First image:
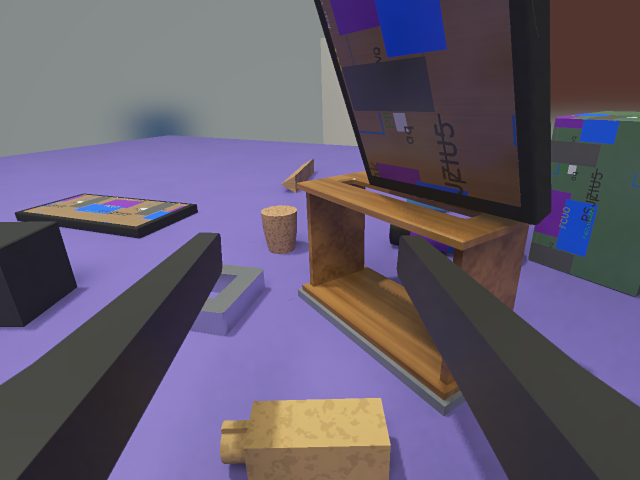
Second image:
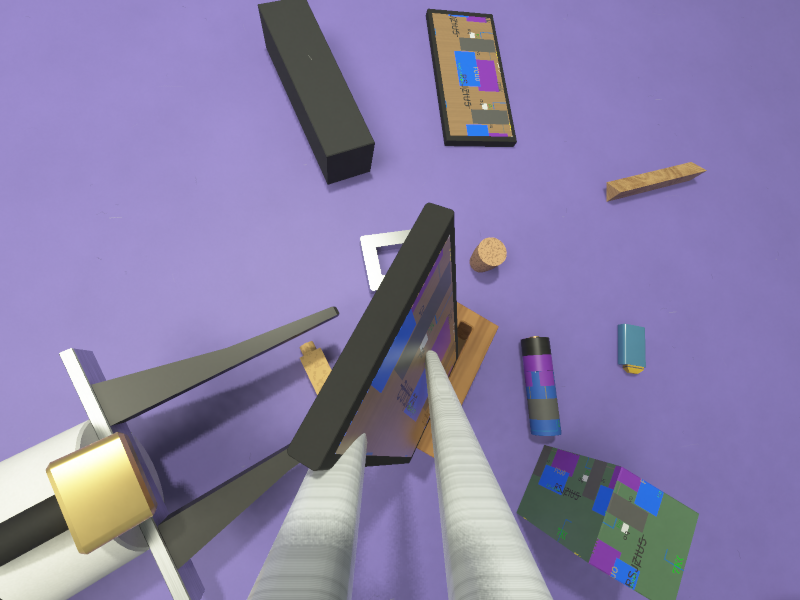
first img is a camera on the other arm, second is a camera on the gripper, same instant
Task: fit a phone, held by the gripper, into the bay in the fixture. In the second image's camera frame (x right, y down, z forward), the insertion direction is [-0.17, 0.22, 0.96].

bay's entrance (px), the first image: [398, 194]
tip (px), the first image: [442, 195]
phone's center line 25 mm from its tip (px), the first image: [429, 123]
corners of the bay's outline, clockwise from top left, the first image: [337, 180], [353, 177], [483, 212], [465, 218]
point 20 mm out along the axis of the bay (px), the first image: [400, 139]
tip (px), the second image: [428, 404]
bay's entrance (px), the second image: [443, 372]
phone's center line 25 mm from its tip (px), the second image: [424, 397]
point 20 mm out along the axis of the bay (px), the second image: [454, 370]
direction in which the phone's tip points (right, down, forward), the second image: [0.15, 0.39, 0.91]
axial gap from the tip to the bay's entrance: 3.9 mm
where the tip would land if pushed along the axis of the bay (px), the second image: [427, 404]
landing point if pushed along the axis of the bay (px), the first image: [441, 206]
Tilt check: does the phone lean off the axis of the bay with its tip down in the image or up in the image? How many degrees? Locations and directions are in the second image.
10 deg down
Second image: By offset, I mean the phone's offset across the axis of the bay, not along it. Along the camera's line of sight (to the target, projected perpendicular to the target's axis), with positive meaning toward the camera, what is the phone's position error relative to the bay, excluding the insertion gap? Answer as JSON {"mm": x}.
{"mm": 10.0}
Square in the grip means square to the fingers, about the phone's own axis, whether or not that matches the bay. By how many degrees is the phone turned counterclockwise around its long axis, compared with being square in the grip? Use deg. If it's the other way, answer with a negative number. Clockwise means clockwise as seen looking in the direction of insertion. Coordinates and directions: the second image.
-27
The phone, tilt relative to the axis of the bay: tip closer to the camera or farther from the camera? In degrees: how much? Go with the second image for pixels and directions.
19 deg farther
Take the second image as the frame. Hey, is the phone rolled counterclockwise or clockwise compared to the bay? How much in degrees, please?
2 deg counterclockwise
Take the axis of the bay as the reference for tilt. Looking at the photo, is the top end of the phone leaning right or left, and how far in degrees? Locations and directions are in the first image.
Left, 14°
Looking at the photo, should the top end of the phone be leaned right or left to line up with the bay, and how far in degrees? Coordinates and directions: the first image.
Right, 14°
